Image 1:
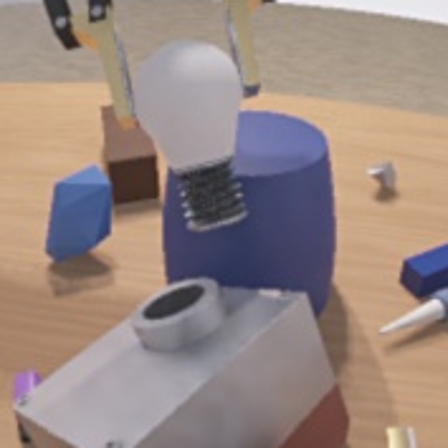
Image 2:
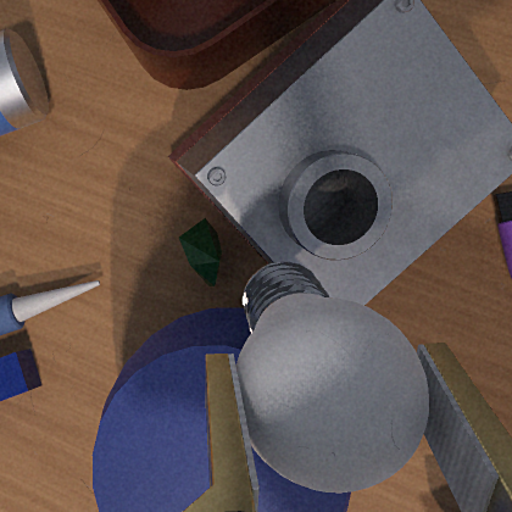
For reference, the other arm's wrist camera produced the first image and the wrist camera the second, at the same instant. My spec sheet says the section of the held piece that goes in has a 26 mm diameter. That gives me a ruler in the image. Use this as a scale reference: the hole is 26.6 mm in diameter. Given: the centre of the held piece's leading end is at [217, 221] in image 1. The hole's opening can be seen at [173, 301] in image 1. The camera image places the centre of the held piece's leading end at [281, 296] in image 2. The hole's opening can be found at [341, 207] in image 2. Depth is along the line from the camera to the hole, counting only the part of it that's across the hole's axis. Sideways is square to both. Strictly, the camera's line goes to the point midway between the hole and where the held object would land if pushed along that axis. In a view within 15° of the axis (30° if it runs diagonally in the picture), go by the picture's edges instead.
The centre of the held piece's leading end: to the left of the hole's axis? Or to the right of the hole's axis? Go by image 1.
right

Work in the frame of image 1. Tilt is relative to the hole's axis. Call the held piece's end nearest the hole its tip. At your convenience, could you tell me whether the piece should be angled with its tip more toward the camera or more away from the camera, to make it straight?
Away

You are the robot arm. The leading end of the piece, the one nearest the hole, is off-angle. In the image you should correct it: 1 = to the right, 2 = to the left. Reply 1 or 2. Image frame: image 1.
1

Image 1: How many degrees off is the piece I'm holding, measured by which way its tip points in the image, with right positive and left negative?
-6°

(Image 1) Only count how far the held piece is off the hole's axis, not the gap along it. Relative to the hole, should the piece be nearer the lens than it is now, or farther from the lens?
Nearer

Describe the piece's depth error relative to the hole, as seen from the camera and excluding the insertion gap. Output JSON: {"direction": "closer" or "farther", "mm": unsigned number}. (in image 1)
{"direction": "farther", "mm": 21.9}

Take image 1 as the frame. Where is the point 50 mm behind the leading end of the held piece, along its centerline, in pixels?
[189, 105]

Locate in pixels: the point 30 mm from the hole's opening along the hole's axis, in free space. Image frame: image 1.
[143, 232]

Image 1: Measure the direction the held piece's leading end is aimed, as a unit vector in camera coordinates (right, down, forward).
[0.19, 0.91, 0.36]

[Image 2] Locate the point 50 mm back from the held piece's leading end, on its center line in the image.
[322, 381]

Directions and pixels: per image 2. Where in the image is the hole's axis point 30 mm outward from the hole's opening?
[381, 226]

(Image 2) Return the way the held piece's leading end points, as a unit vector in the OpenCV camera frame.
[-0.01, -0.30, 0.95]

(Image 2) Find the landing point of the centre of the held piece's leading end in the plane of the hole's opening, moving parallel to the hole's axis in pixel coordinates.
[266, 281]

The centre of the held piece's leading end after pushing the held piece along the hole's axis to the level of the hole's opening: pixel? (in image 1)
[231, 258]

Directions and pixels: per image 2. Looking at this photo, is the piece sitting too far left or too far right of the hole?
It's sitting too far left.

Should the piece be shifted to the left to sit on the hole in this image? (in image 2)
No
